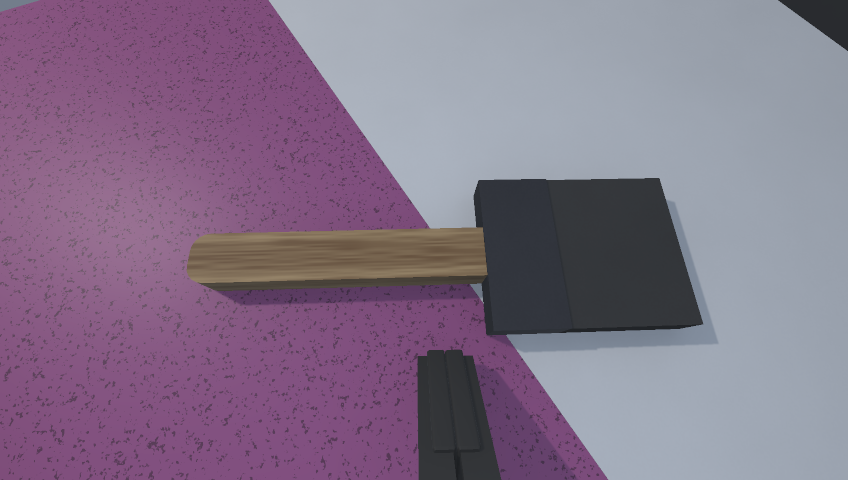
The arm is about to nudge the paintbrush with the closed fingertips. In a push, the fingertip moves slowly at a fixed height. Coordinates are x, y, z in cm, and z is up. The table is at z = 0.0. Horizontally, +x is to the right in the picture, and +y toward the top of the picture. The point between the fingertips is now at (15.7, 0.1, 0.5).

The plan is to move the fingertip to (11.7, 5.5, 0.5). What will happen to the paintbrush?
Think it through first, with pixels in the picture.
The push goes from (444, 364) to (336, 216).
In the picture, it goes mostly up.
The center of mass is at (493, 255).
The push's line passes left of the center of mass.
Pushing up, left of the center of mass, turns it clockwise.
Answer: It slides, and turns clockwise by about 20° (seen from above).
